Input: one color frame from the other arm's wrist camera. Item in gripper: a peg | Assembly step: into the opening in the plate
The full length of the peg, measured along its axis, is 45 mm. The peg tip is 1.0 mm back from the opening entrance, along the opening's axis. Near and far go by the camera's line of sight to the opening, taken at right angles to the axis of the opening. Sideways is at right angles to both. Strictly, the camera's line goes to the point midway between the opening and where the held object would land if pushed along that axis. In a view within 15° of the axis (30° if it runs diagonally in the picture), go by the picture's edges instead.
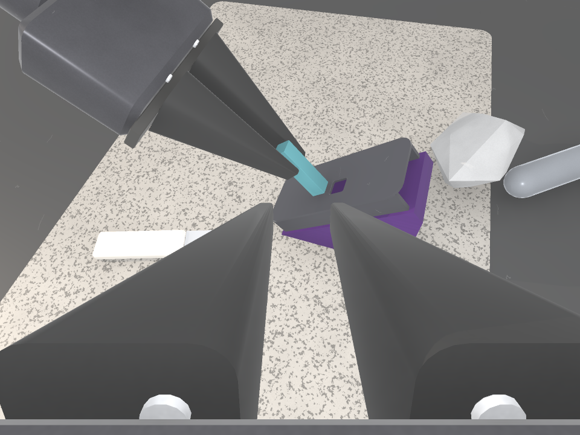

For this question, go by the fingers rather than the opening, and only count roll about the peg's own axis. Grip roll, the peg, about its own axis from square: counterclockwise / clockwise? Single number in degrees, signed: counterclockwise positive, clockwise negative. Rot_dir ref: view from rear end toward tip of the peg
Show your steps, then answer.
Across its tip, its midline runs from (318, 194) to (322, 183)
Square in the fingers, that would run from (318, 194) to (322, 183)
So it's rolled about 0°
So: 0
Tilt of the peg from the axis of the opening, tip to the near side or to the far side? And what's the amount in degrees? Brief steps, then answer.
If it were straight, the peg would be seen about 58° from end-on
It's seen about 59° from end-on
Its rear end leans 59 - 58 = 1° to the far side, so its tip points to the near side
So: 1 degree to the near side
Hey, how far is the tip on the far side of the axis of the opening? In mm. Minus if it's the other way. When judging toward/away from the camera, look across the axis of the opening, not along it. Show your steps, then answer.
Tip at (320, 188), opening at (337, 185)
Gap along the axis ≈ 1.0 mm
Pushed straight in, it lands at (321, 189)
Its miss has a component of 8.6 px to the far side
Scale that way ≈ 0.75 px/mm
Offset = 8.6 / 0.75 = 11.5 mm
So: 11.5
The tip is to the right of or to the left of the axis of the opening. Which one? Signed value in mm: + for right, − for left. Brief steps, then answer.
Tip at (320, 188), opening at (337, 185)
Gap along the axis ≈ 1.0 mm
Pushed straight in, it lands at (321, 189)
Its miss has a component of 14.6 px left
Scale that way ≈ 1.4 px/mm
Offset = 14.6 / 1.4 = 10.4 mm
So: -10.4
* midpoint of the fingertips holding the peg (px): (297, 167)
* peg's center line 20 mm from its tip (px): (303, 171)
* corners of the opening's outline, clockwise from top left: (333, 181), (347, 177), (342, 190), (328, 194)
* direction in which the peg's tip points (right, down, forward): [0.64, 0.57, 0.51]
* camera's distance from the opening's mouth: 26.3 cm
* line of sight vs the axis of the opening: 57 degrees
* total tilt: 0 degrees
